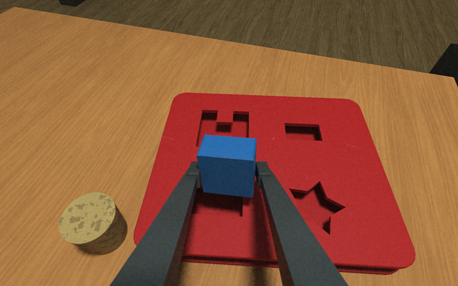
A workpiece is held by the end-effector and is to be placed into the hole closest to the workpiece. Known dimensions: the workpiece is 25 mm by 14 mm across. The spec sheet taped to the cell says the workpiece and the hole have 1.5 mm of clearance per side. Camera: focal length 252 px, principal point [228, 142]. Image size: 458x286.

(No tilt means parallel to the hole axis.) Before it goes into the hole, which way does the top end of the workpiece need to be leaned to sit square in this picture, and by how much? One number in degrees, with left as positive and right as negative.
-2°
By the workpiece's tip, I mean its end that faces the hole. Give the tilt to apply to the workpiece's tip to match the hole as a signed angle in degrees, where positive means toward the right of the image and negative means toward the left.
-2°
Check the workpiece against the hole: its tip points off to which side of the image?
Right
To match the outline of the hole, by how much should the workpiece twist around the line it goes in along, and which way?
Anticlockwise, 6°.
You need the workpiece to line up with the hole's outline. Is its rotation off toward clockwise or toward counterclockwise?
It's off toward clockwise.
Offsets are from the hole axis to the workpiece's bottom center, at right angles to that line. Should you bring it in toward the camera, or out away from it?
In toward the camera
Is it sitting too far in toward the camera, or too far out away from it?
Too far out away from it
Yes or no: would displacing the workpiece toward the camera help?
Yes
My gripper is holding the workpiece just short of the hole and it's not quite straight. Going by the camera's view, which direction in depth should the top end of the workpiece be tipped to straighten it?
Toward the camera
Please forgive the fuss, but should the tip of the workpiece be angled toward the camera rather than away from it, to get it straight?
No
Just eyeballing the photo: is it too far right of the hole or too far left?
It's too far right.
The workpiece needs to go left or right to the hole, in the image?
Left
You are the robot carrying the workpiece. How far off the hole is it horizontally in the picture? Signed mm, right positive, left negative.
+7.3 mm
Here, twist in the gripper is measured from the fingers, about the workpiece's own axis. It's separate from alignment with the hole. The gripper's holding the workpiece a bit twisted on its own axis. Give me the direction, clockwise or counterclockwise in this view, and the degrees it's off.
Clockwise, 10°
